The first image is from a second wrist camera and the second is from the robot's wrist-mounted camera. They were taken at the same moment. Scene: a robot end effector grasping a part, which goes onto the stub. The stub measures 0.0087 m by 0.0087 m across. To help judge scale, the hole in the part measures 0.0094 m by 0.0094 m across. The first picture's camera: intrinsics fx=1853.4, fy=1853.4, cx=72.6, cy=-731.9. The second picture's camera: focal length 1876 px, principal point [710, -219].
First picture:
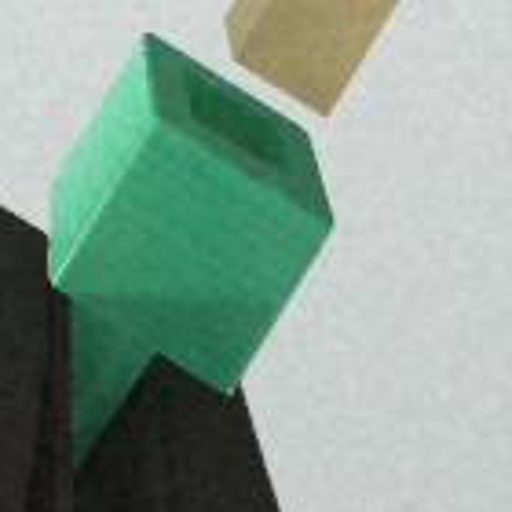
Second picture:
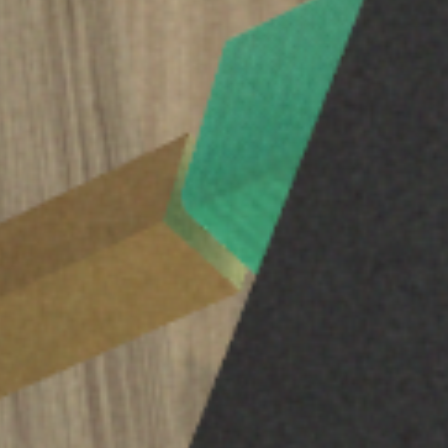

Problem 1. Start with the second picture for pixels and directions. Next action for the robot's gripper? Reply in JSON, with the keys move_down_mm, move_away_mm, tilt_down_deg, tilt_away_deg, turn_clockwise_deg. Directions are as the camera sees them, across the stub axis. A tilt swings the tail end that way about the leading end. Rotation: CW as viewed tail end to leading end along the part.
{"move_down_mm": -0.2, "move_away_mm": -0.2, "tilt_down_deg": 0, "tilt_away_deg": 0, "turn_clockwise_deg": 0}

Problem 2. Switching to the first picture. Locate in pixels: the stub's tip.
[273, 66]

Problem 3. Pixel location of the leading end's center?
[236, 122]

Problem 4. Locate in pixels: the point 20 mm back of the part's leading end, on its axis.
[106, 333]

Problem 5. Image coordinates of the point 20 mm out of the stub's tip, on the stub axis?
[144, 278]

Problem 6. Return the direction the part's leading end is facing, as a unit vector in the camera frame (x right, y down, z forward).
[0.53, -0.85, 0.02]

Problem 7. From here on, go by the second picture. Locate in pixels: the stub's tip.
[214, 211]

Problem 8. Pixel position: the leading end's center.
[275, 186]

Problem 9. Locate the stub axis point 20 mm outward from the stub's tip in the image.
[436, 108]

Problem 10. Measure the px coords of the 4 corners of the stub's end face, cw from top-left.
[188, 132], [262, 201], [241, 291], [162, 221]

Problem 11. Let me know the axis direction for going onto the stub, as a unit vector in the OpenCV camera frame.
[-0.86, 0.43, 0.28]

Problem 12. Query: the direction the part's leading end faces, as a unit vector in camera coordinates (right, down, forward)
[-0.86, 0.42, 0.28]

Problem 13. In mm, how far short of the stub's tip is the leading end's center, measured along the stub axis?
5.4 mm

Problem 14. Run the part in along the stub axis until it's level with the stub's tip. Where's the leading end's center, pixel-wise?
[217, 213]

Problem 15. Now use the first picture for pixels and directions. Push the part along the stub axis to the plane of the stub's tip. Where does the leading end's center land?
[271, 65]
